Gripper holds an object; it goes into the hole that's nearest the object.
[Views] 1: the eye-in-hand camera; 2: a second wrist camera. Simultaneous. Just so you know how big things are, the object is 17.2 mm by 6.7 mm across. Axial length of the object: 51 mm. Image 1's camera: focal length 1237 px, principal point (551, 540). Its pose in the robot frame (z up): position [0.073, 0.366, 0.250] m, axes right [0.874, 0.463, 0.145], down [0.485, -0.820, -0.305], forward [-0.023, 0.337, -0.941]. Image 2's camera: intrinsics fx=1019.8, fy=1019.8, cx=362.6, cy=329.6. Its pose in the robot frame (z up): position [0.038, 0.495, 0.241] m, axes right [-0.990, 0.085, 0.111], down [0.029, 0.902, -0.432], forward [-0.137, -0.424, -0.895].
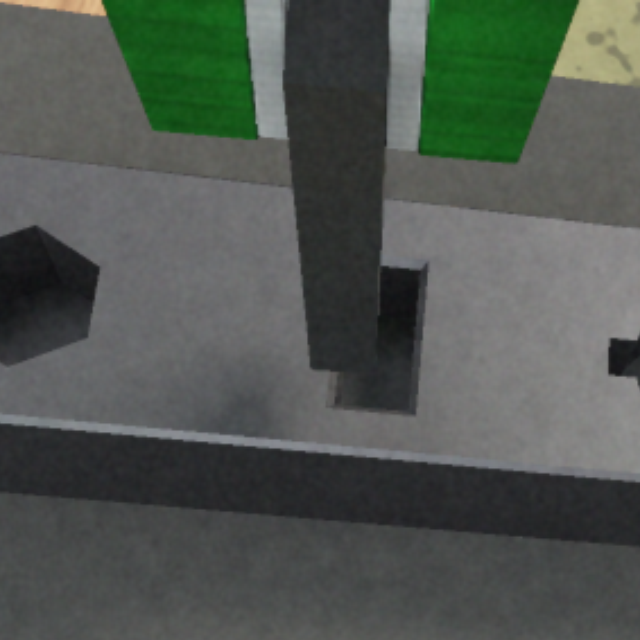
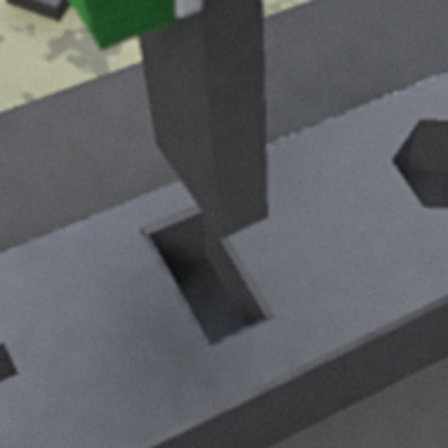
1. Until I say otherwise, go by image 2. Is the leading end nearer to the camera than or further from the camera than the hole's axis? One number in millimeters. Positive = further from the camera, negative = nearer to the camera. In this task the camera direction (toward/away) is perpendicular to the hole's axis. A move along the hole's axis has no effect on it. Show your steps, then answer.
Image 2: leading end at (211, 180), hole at (206, 272)
Image 1: leading end at (347, 296), hole at (378, 332)
Let g be the gap along the axis, d the offset away from image 2's camera, and s the offset to the right in image 2
s ≈ 1.2 mm
In image 2 it looks 11.6 mm out along the axis: 0.48 g + 0.88 d - 0.01 s = 11.6
In image 1 it looks 3.5 mm out along the axis: 0.46 g - 0.79 d + 0.42 s = 3.5
Solving: g = 15.1 mm, d = 5.0 mm
Answer: 5.0
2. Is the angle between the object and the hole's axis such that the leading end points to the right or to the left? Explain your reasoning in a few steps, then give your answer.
Leading end at (211, 180)
20 mm back along its center line: (200, 69)
If it were straight, that would be at (207, 77)
The difference has a component of 7.0 px to the left
At about 9.19 px/mm, that's 7.0 / 9.19 = 0.8 mm
Its tail end leans asin(0.8 / 20) = 2° that way, so its leading end points to the right
Answer: Right
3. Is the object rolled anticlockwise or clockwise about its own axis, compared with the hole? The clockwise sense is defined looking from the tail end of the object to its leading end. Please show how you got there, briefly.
Across its leading end, its midline runs from (187, 191) to (234, 169)
Matched to the hole, that would run from (187, 190) to (234, 170)
So it's rolled about 2° anticlockwise
Answer: Anticlockwise
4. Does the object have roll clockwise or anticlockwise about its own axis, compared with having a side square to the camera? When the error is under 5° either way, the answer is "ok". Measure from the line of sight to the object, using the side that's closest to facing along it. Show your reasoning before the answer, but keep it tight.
Across its leading end, its midline runs from (187, 191) to (234, 169)
Square to the camera, that would run from (184, 182) to (237, 178)
So it's rolled about 24° anticlockwise
Answer: Anticlockwise
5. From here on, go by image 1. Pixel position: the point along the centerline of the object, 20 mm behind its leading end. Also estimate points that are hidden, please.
(345, 203)
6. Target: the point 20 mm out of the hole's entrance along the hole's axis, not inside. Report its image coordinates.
(381, 243)
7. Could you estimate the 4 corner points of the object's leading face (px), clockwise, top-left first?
(320, 221), (382, 226), (375, 374), (310, 369)
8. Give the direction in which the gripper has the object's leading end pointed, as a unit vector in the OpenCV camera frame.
[-0.15, 0.24, 0.96]
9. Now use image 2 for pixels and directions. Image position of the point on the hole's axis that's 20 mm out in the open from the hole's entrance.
(201, 192)
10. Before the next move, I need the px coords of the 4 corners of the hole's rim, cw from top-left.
(147, 230), (203, 207), (266, 314), (209, 340)
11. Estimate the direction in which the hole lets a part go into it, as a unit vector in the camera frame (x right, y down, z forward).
[-0.11, 0.43, 0.90]
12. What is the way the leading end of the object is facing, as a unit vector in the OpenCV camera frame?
[-0.07, 0.48, 0.87]
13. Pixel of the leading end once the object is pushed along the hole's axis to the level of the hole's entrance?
(213, 240)
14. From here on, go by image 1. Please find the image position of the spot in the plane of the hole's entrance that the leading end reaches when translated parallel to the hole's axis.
(348, 359)
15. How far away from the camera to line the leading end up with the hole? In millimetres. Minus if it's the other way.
3.7
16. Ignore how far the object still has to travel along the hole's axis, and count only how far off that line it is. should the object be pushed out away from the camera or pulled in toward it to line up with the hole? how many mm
pushed out away from the camera, 3.7 mm
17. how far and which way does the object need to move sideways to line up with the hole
3.5 mm right
